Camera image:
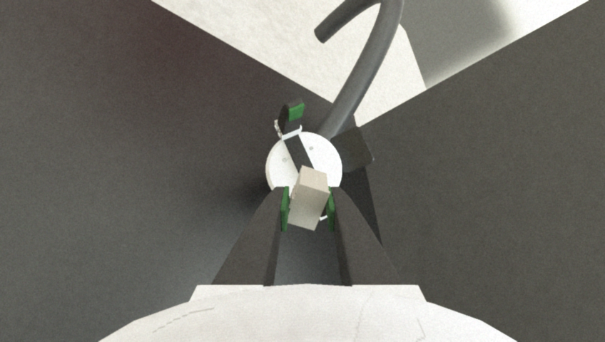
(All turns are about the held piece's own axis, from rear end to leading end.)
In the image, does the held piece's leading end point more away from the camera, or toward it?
Away
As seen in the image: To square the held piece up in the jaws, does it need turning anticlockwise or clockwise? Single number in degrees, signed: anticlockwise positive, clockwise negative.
19
